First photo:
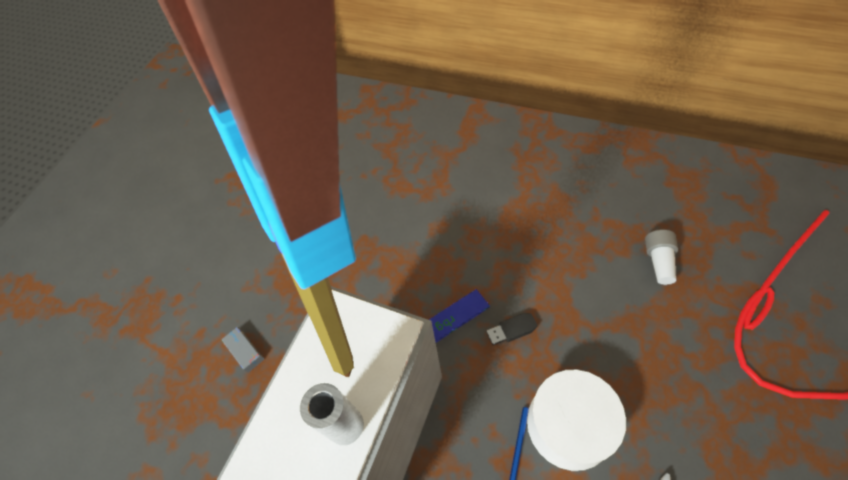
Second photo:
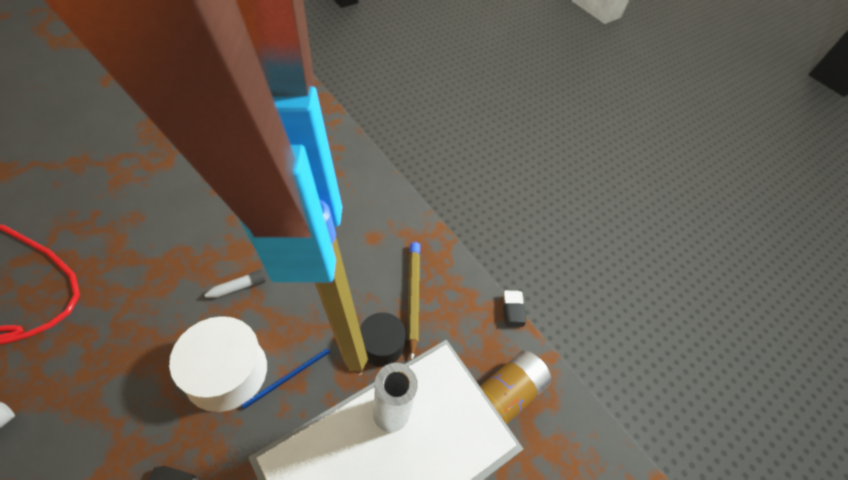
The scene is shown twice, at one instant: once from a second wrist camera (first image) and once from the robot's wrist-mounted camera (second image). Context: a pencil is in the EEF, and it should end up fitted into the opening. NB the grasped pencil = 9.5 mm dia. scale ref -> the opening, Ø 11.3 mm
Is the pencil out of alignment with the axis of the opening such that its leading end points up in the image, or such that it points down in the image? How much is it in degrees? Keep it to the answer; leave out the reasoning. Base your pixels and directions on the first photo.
down, 4 degrees
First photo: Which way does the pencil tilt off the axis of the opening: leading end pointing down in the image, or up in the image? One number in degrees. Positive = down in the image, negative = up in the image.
+4
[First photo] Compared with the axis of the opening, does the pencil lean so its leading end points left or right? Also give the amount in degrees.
left, 5 degrees
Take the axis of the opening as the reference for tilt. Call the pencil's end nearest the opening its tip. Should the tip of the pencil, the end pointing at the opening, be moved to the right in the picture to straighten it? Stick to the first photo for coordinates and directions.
Yes
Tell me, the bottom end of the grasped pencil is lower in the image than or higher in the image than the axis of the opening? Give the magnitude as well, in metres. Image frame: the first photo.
higher, 0.0089 m
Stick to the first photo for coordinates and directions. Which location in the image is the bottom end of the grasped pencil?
(348, 377)
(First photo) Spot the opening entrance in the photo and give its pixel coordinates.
(321, 405)
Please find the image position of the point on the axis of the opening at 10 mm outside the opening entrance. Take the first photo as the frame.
(315, 399)
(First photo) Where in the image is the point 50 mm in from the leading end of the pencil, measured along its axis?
(329, 327)
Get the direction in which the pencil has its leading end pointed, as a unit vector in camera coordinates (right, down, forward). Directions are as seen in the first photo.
[0.00, 0.57, 0.82]
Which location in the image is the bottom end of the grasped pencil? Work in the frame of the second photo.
(360, 373)
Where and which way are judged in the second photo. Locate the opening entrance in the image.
(396, 383)
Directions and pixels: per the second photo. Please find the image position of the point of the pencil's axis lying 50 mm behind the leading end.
(344, 323)
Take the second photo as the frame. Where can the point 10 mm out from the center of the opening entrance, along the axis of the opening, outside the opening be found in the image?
(397, 376)
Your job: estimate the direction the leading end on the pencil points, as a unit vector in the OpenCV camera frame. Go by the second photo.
[0.00, 0.57, 0.82]
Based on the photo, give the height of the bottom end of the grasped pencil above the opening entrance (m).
0.0104 m
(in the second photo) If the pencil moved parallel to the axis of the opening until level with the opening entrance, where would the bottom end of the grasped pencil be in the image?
(360, 381)
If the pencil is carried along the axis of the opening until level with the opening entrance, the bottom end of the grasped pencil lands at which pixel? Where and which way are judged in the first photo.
(353, 383)
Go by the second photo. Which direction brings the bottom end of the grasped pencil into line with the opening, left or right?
right
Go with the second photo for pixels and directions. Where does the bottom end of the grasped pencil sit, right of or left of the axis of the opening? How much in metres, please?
left, 0.0161 m
